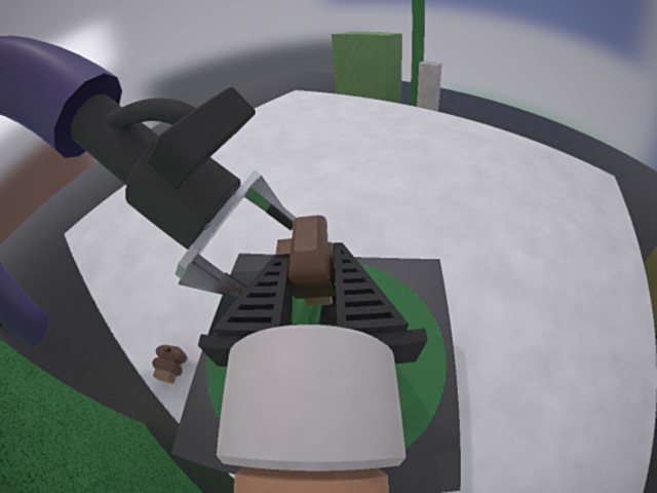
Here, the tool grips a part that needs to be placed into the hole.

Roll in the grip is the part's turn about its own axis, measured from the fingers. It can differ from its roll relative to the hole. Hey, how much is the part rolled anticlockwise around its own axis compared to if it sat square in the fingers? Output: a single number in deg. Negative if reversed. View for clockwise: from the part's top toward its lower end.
0
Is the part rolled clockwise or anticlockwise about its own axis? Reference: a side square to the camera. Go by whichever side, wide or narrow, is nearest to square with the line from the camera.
Clockwise
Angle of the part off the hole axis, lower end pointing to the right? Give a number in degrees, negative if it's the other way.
2
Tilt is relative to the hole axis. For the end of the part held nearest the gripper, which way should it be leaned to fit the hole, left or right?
right
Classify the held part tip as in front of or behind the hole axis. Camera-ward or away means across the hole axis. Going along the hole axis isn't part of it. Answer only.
Behind
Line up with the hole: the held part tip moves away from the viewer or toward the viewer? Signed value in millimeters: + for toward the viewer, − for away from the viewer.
3
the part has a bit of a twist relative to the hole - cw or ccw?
ccw
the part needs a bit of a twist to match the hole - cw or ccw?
cw
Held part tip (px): (319, 288)
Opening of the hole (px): (332, 307)
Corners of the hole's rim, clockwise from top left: (323, 291), (346, 292), (343, 325), (318, 324)
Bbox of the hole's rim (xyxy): [318, 291, 346, 325]
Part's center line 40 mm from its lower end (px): (307, 238)
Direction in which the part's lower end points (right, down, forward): [0.11, 0.69, 0.71]
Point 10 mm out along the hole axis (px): (331, 298)
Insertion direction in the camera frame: [0.08, 0.70, 0.71]
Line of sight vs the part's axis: 37°
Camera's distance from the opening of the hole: 17.7 cm
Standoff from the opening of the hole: 18 mm
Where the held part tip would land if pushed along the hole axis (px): (322, 305)
